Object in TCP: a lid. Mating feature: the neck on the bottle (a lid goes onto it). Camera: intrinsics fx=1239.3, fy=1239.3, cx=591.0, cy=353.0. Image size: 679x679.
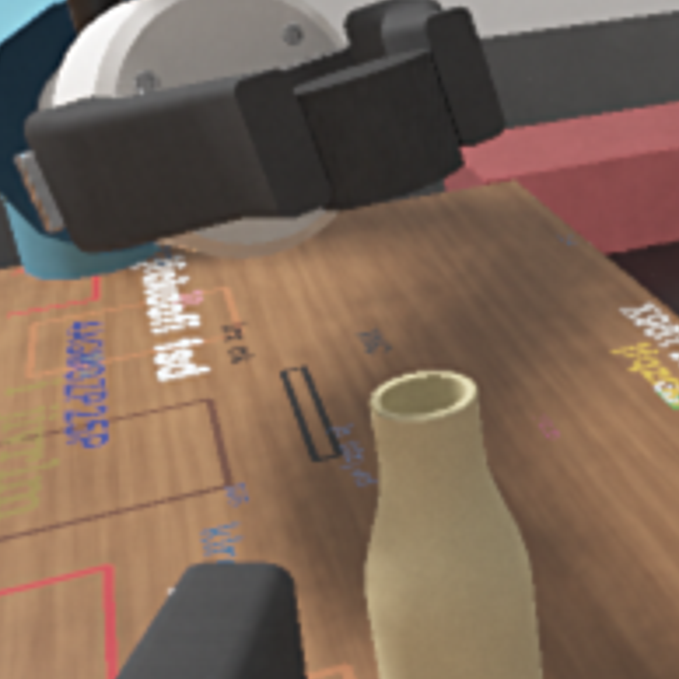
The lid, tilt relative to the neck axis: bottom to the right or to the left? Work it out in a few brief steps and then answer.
Bottom at (394,185)
20 mm back along its center line: (355,75)
If it were straight, that would be at (378,72)
The difference has a component of 23.1 px to the left
At about 5.91 px/mm, that's 23.1 / 5.91 = 3.9 mm
Its rear end leans asin(3.9 / 20) = 11° that way, so its bottom points to the right
=> Right
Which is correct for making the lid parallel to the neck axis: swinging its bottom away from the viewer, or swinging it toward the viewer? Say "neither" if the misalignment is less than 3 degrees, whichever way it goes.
Away
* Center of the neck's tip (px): (423,394)
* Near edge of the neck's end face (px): (426,417)
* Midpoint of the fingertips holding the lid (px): (378,109)
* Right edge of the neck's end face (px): (474,387)
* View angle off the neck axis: 64 degrees
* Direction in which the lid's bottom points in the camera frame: [0.28, 0.90, 0.33]
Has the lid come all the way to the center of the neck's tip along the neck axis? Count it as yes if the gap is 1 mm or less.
No
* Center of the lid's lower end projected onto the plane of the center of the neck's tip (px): (424,398)
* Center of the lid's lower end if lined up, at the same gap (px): (393,182)
